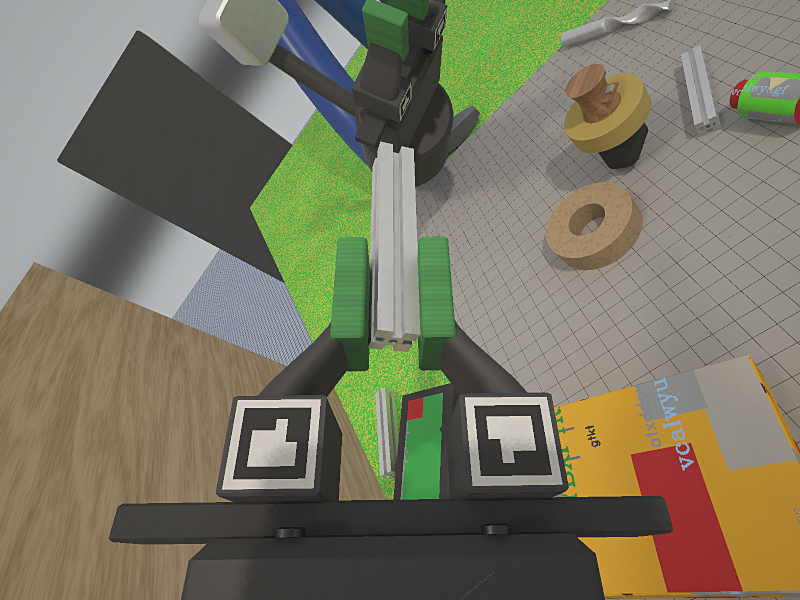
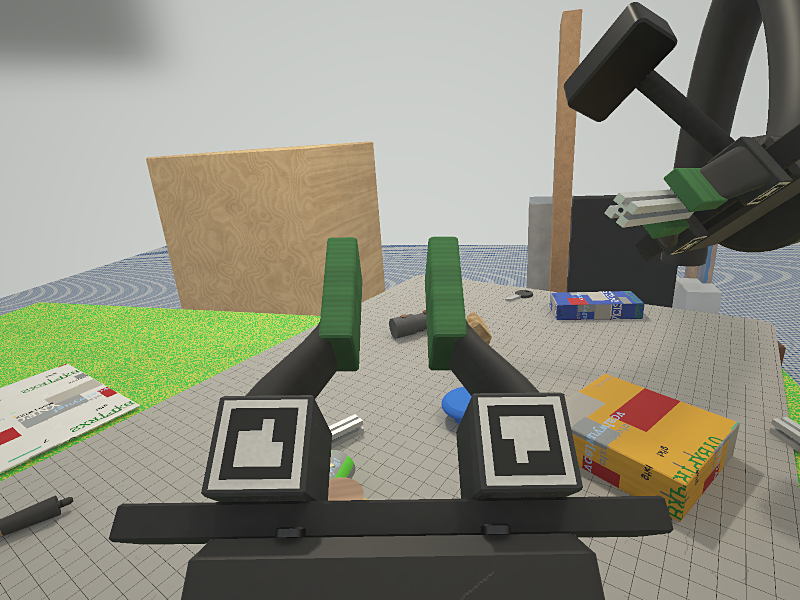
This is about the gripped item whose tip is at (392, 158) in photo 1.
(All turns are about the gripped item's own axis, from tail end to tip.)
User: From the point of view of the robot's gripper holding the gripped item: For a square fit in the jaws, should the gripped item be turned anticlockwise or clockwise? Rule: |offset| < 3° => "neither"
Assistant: anticlockwise
